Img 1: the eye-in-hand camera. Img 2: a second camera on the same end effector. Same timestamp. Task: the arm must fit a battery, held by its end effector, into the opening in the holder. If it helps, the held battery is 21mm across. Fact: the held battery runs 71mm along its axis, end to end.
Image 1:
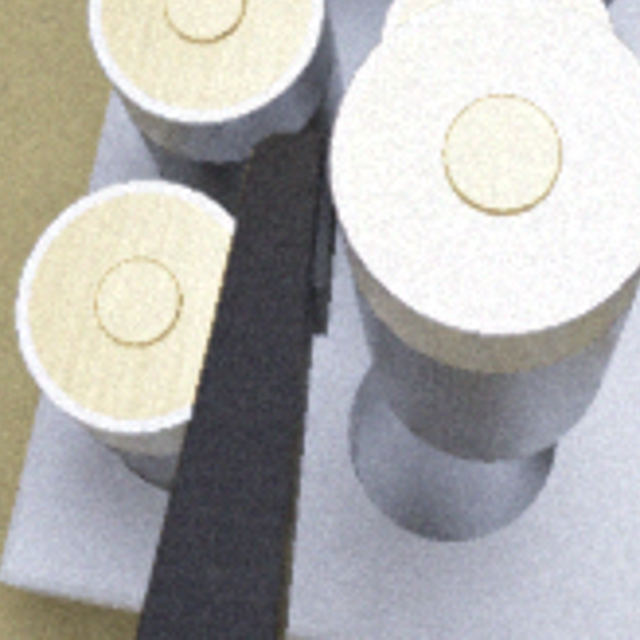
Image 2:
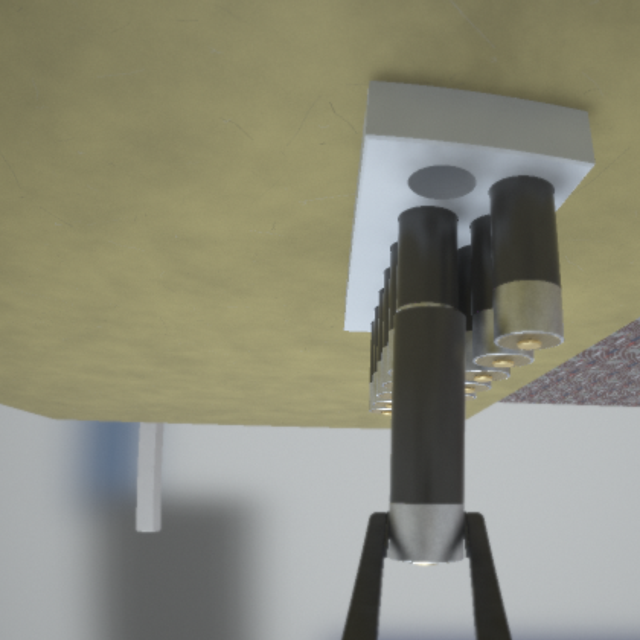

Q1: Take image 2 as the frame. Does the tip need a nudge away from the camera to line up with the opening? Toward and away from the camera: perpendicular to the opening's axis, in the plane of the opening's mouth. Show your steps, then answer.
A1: Tip at [429, 316], opening at [442, 183]
Gap along the axis ≈ 43.8 mm
Pushed straight in, it lands at [430, 187]
Its miss has a component of 4.3 px away from the camera
Scale that way ≈ 1.58 px/mm
Offset = 4.3 / 1.58 = 2.7 mm
Final answer: No

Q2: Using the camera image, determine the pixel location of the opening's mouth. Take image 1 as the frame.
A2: [453, 430]

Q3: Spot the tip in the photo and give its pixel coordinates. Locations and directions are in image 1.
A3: [489, 336]

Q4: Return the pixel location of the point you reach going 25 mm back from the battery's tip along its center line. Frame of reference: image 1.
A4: [493, 286]

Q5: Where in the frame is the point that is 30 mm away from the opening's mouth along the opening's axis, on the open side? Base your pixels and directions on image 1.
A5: [449, 391]

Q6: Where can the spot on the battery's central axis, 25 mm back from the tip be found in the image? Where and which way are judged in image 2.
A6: [428, 400]

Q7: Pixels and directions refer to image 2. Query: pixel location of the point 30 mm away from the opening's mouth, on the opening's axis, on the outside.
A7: [442, 269]

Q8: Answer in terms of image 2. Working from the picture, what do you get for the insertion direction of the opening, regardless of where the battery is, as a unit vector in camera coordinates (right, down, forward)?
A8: [0.01, -0.99, 0.14]

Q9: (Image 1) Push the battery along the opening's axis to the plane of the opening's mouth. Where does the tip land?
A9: [488, 402]
